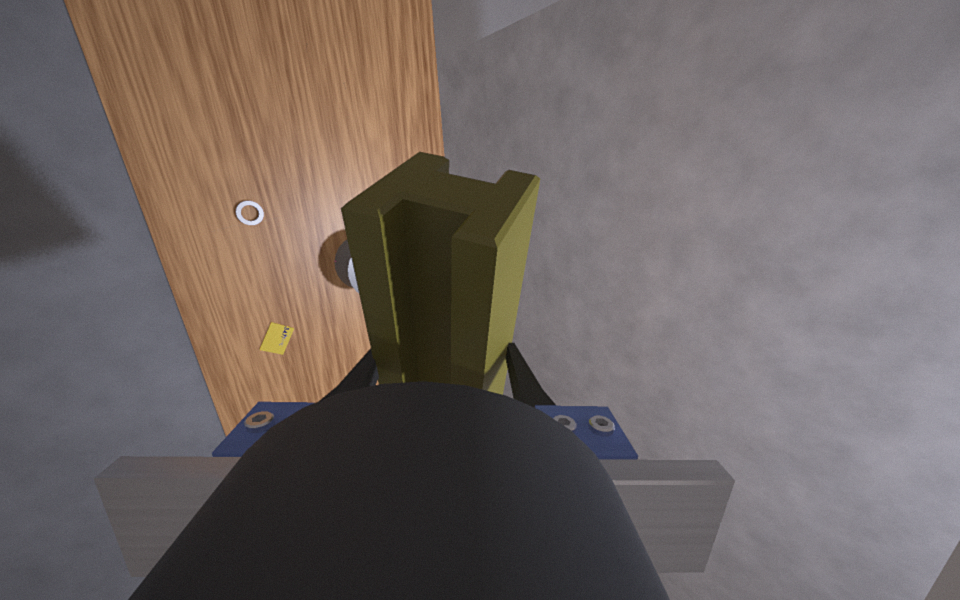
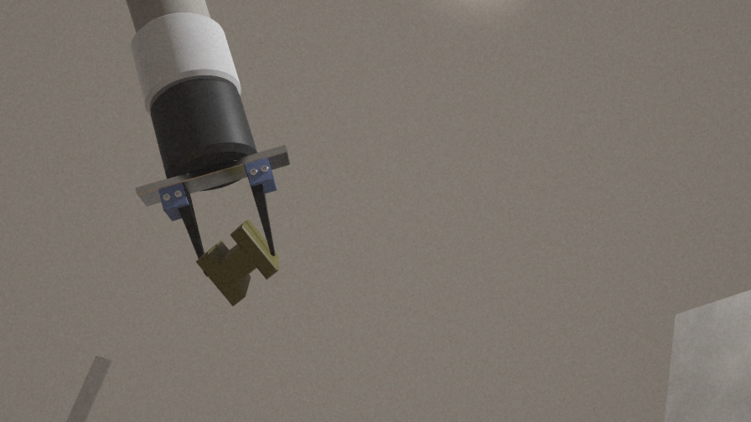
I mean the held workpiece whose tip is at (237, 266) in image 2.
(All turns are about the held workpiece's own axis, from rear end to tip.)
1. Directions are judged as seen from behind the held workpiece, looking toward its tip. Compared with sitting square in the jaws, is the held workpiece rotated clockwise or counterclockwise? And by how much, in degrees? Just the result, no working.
21° clockwise
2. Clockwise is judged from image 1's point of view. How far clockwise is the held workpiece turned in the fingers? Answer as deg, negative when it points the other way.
+21
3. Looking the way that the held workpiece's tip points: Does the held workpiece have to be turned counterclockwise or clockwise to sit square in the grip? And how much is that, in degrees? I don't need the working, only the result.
21° counterclockwise
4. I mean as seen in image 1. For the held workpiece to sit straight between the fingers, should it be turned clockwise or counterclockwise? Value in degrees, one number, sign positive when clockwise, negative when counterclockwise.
-21
